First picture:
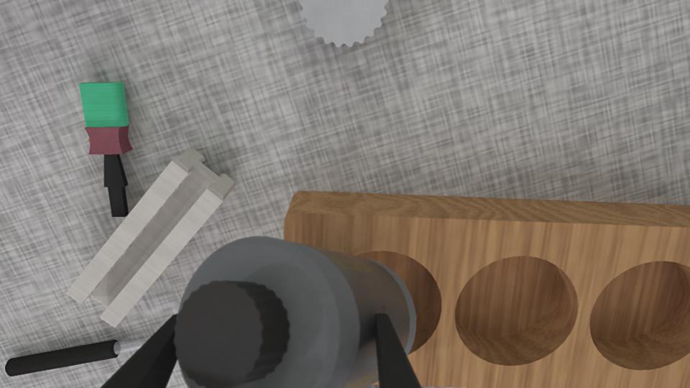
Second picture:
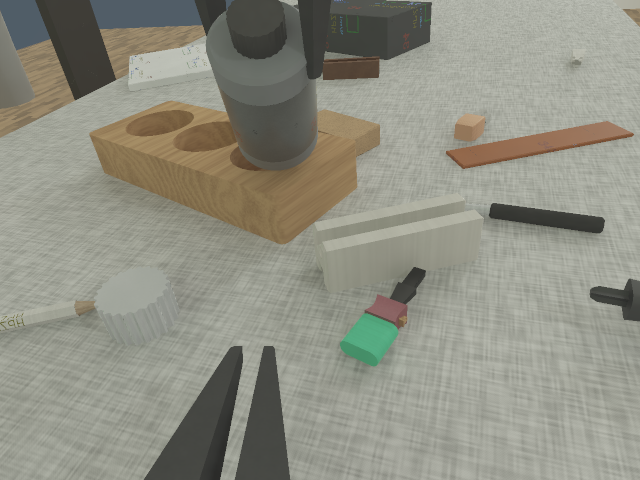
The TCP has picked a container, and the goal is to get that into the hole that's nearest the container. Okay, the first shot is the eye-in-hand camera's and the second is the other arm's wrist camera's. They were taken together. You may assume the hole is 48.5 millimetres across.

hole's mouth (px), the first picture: (380, 308)
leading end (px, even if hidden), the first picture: (357, 319)
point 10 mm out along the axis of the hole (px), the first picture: (381, 321)
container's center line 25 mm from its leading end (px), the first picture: (331, 322)
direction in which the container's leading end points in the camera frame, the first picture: [0.37, 0.19, 0.91]
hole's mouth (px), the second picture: (270, 151)
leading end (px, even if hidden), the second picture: (277, 136)
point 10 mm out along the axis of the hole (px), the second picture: (268, 135)
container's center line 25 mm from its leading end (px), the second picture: (272, 109)
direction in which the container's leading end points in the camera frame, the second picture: [0.03, 0.34, 0.94]
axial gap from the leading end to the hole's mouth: 11.9 mm
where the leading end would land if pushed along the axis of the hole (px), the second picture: (280, 155)
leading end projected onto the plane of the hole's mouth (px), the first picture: (357, 303)
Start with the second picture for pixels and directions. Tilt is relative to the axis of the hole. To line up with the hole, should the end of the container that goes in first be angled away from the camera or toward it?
toward
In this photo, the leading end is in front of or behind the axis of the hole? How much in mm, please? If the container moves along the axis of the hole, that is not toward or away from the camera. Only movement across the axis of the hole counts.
in front, 7.7 mm
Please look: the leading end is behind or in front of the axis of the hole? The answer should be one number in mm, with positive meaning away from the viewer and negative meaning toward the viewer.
-7.7
